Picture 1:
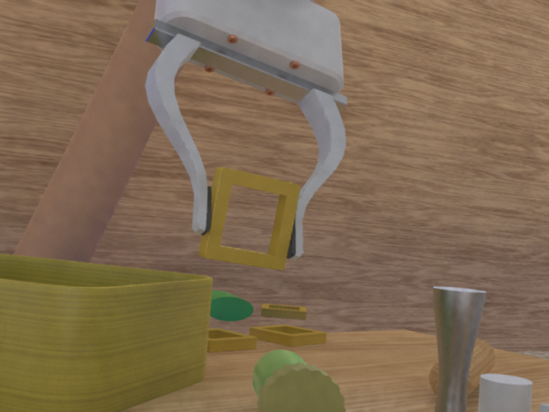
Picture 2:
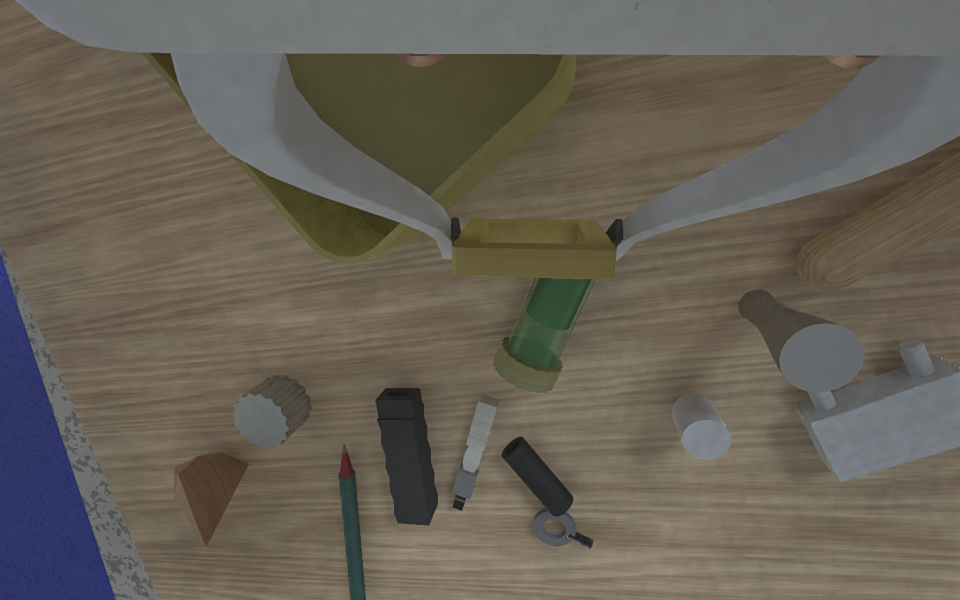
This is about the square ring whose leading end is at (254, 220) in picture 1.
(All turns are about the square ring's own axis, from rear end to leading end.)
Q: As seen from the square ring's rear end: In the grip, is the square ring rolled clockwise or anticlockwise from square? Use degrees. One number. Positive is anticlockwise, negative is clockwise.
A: -5
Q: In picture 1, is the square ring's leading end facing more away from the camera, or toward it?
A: Toward
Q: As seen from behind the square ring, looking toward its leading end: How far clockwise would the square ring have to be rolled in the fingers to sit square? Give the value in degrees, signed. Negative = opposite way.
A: -5
